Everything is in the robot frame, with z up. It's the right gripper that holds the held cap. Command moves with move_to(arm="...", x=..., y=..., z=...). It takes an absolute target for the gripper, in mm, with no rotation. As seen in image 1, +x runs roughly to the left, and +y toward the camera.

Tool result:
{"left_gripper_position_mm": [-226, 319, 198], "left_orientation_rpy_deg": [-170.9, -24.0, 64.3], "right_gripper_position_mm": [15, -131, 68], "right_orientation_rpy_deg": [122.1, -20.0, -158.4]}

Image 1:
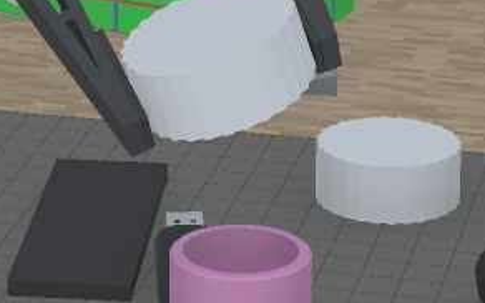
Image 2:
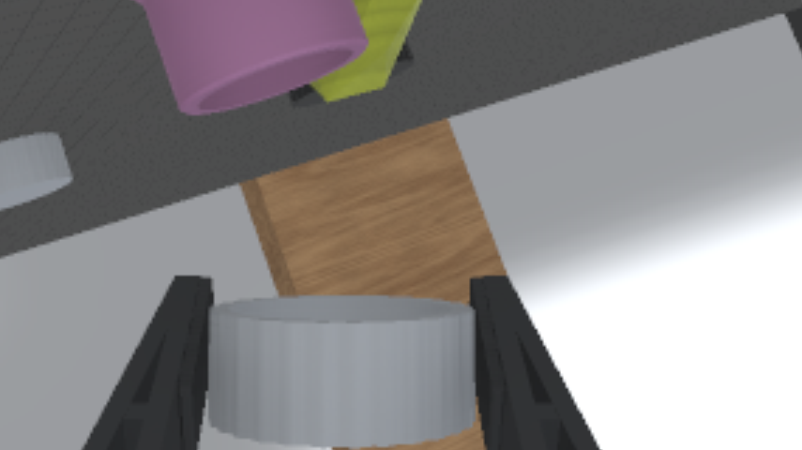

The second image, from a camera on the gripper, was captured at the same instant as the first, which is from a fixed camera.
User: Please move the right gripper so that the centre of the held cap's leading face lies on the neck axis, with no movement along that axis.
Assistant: move_to(arm="right", x=12, y=-130, z=68)
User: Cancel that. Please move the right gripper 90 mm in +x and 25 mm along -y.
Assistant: move_to(arm="right", x=105, y=-156, z=68)
